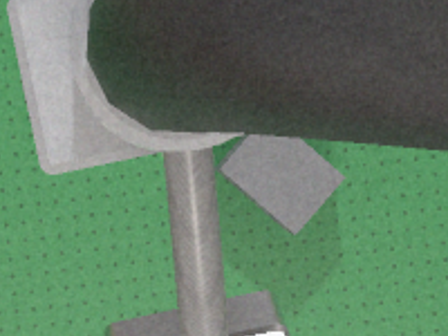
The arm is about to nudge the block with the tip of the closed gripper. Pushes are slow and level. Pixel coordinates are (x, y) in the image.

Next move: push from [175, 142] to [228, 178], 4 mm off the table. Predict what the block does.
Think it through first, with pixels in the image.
In the image, it goes mostly right.
The center of mass is at [278, 172].
The push's line passes below the center of mass.
Pushing right, below the center of mass, turns it counterclockwise.
Answer: It slides, and turns counterclockwise by about 30° (seen from above).
